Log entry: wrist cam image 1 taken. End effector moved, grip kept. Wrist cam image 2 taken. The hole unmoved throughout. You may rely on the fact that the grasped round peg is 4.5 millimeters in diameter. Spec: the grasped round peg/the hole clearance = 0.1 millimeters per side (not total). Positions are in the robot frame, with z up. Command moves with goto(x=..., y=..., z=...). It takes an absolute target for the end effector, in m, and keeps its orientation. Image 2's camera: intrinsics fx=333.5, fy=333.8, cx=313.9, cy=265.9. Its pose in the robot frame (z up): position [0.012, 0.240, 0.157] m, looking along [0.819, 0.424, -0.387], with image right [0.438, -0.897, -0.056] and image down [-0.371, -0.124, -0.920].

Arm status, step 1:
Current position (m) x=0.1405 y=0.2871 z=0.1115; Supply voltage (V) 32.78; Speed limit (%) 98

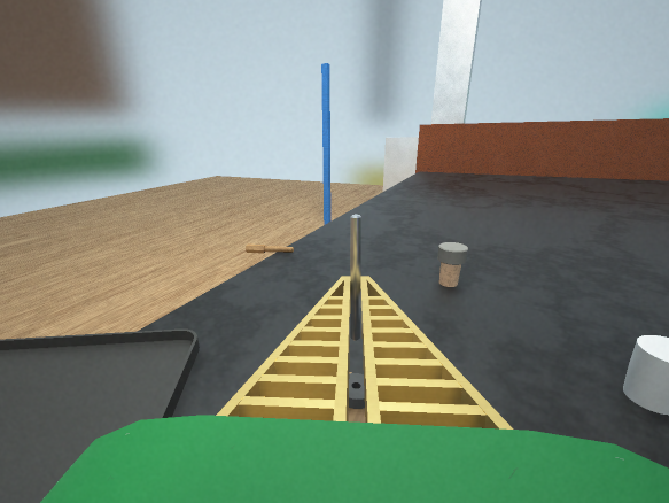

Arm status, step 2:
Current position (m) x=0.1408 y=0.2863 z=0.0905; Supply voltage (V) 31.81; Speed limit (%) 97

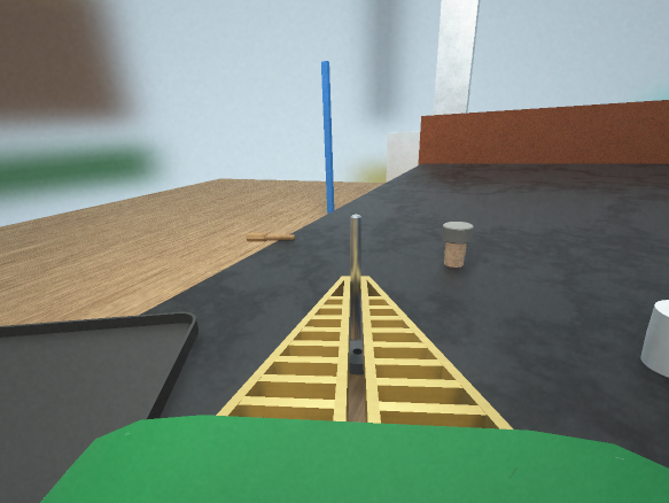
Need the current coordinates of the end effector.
x=0.1408 y=0.2863 z=0.0905

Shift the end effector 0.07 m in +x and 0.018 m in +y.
goto(x=0.2108, y=0.3043, z=0.0905)

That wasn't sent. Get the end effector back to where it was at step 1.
goto(x=0.1405, y=0.2871, z=0.1115)

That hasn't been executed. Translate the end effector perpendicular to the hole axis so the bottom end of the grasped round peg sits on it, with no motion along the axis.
goto(x=0.1403, y=0.2850, z=0.0905)
